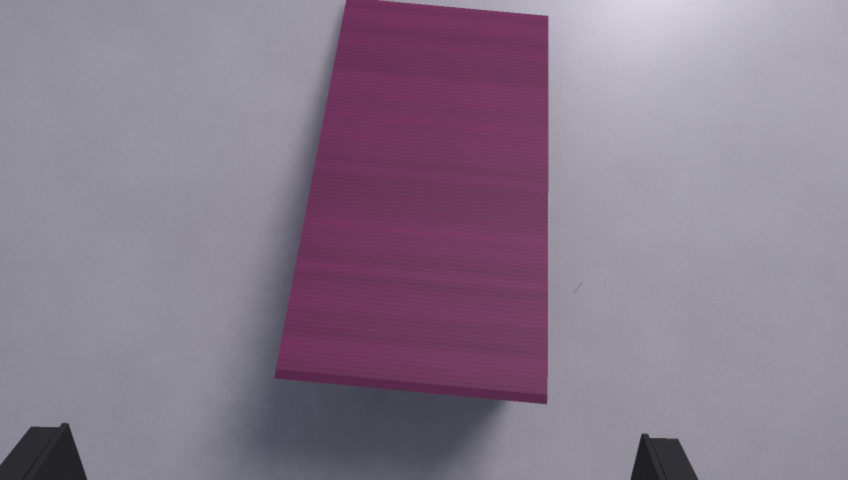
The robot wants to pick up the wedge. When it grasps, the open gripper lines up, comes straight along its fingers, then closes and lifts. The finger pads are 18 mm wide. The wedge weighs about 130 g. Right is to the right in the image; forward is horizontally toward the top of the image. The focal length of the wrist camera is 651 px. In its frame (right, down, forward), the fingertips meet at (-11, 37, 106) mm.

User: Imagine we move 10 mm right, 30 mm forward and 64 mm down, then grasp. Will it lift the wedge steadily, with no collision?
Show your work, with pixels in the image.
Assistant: Open fingertips: (253, 287) and (589, 294)
Their height above the table: 12 mm
Way in: clear.
The fingers overlap it by 38 mm from their tips.
Width at the pads: 60 mm
Once gripped, the pads press on it head-on.
Weight: about 130 g
Center of mass: (426, 233)
The pads can hold that.
Answer: Yes.

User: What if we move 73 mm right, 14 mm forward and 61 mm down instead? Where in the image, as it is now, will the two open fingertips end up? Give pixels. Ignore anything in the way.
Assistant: (493, 349) and (837, 355)

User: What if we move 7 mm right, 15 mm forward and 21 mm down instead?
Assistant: (178, 359) and (632, 367)

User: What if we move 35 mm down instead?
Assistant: (166, 424) and (579, 431)
